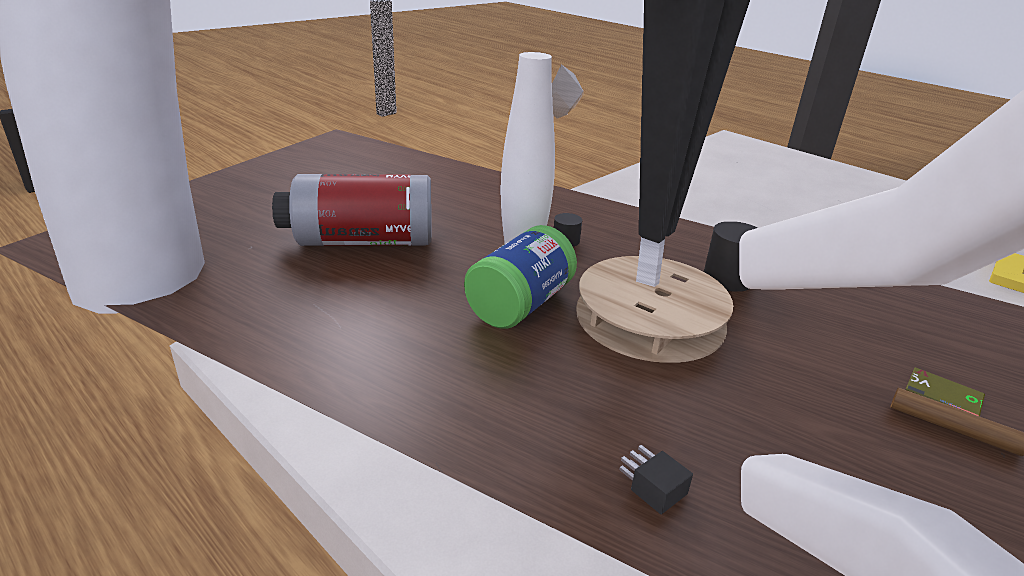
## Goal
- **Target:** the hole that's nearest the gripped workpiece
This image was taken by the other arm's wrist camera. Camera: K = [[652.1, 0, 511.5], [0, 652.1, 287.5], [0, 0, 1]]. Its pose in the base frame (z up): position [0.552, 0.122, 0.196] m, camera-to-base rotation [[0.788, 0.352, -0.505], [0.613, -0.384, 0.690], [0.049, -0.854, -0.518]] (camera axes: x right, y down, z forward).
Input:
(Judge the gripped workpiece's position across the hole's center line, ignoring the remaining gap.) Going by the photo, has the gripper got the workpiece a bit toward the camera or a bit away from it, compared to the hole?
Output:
A bit away from the camera, 1.8 mm.
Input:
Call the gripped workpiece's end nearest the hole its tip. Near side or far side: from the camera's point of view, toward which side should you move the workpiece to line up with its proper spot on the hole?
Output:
Near side
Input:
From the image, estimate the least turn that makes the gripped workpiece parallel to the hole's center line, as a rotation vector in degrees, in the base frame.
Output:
[6, 6, 0]
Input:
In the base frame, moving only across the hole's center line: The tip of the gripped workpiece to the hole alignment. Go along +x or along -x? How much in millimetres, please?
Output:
+x, 1.7 mm
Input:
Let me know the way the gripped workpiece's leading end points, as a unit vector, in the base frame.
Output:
[0.10, -0.11, -0.99]
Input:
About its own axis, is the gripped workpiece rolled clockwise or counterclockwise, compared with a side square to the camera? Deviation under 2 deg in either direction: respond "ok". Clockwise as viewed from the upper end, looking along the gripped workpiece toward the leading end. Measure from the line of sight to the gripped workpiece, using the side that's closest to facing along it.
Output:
clockwise
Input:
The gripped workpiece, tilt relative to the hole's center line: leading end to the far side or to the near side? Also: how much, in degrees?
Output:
near side, 8 deg
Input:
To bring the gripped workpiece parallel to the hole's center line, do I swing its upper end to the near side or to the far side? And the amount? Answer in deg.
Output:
near side, 8 deg
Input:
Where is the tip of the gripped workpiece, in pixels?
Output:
(647, 282)
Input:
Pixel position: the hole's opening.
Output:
(645, 307)
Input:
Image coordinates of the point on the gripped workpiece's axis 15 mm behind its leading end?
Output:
(651, 254)
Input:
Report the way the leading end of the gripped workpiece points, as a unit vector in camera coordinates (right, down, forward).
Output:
[-0.04, 0.92, 0.39]
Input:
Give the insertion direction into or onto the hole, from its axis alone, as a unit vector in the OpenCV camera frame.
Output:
[-0.05, 0.85, 0.52]
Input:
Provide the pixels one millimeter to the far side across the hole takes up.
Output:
1.0
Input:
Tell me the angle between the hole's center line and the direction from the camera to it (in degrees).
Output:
59 deg
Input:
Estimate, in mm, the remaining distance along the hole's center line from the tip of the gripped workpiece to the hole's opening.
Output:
13.6 mm
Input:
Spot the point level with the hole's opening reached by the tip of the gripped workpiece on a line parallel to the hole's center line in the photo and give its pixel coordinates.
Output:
(643, 305)
